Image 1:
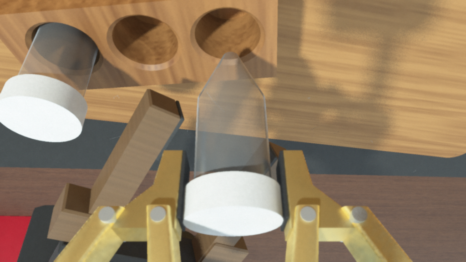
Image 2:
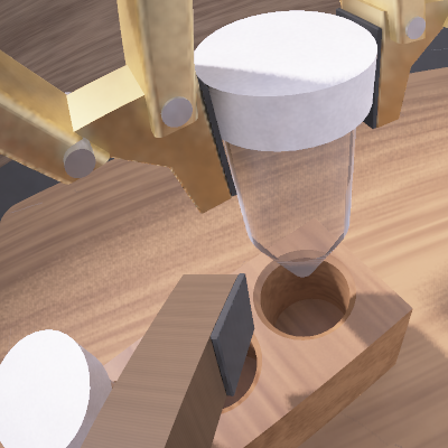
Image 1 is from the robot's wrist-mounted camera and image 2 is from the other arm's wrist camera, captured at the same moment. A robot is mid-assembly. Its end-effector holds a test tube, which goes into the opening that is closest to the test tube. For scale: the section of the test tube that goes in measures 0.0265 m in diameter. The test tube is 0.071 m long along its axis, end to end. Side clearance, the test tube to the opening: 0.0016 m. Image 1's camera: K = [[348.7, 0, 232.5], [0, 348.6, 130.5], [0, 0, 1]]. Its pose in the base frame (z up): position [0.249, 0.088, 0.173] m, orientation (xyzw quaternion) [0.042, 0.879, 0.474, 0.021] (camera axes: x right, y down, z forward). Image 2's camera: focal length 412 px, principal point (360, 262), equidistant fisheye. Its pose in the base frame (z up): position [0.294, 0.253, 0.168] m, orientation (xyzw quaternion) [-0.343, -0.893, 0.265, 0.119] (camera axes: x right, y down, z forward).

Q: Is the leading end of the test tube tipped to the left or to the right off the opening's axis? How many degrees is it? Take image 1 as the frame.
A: Left, 0.7 deg
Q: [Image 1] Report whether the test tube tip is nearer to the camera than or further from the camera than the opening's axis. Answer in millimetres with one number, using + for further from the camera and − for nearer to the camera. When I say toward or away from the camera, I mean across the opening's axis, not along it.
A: -0.8
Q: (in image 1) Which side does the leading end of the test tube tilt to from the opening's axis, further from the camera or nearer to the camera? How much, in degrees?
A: Nearer, 1.9 deg
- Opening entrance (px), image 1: (227, 38)
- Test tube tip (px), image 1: (230, 57)
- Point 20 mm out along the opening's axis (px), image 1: (227, 72)
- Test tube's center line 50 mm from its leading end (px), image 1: (232, 163)
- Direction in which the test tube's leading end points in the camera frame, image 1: [-0.01, -0.85, 0.52]
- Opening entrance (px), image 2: (304, 292)
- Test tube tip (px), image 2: (302, 267)
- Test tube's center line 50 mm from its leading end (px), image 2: (290, 137)
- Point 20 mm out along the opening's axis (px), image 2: (298, 257)
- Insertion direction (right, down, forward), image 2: [-0.03, 0.55, 0.83]
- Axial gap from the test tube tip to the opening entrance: 12.3 mm
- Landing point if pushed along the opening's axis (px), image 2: (306, 288)
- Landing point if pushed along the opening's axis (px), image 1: (230, 37)
